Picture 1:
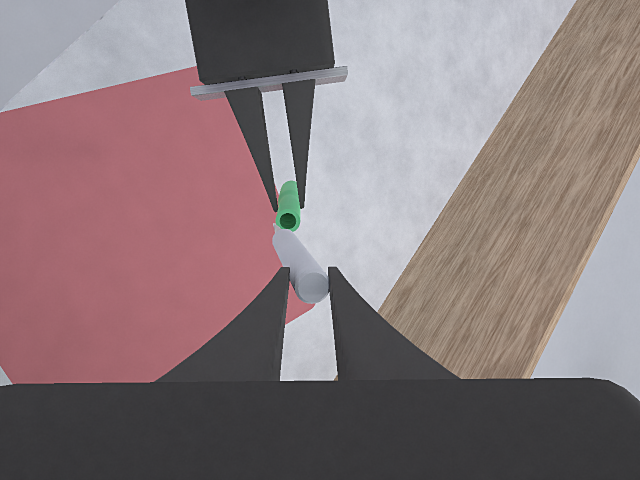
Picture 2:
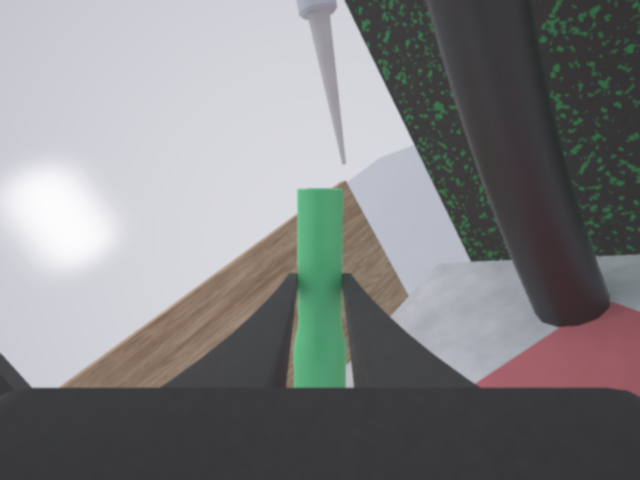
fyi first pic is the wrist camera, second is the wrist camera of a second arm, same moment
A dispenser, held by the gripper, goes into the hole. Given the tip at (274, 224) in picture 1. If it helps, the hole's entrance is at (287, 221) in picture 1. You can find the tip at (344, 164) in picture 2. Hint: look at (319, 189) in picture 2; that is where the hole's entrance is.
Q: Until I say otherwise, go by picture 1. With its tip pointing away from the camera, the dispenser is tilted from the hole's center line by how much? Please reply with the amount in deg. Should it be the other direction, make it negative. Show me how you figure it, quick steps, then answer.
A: Tip at (274, 224)
50 mm back along its center line: (284, 241)
If it were straight, that would be at (267, 249)
The difference has a component of 10.9 px closer to the camera
At about 1.84 px/mm, that's 10.9 / 1.84 = 5.9 mm
Its rear end leans asin(5.9 / 50) = 7° that way, so its tip points farther from the camera
Answer: 7
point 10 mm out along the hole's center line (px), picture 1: (287, 225)
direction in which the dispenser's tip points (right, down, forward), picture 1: [-0.22, -0.21, 0.95]
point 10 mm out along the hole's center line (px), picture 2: (319, 160)
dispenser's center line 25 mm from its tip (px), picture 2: (331, 89)
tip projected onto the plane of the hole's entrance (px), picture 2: (343, 189)
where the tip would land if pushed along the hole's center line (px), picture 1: (274, 220)
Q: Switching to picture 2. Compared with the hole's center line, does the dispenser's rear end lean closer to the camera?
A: yes
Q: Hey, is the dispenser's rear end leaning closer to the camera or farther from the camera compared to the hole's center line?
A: closer
